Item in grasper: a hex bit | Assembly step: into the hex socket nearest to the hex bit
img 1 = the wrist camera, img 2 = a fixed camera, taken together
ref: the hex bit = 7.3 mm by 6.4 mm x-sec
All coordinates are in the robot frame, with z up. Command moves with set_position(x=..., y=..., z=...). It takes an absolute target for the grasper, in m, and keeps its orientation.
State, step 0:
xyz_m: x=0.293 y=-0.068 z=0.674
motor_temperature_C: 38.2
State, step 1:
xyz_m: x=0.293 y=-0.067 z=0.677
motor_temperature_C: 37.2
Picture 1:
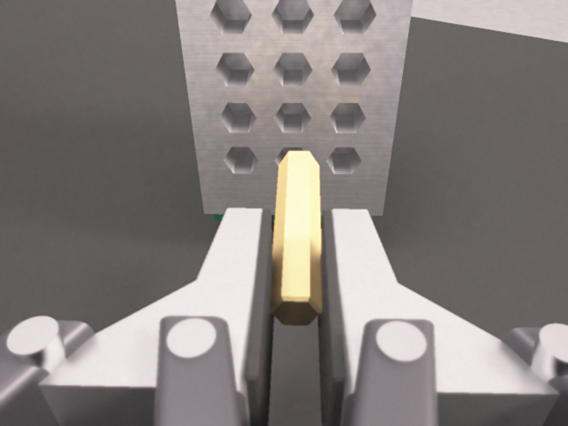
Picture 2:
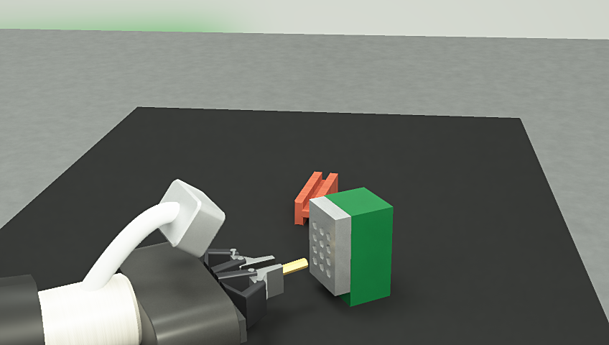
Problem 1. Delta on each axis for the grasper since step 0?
x=0.000 y=0.001 z=0.003

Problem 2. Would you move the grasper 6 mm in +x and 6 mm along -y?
set_position(x=0.299, y=-0.073, z=0.677)
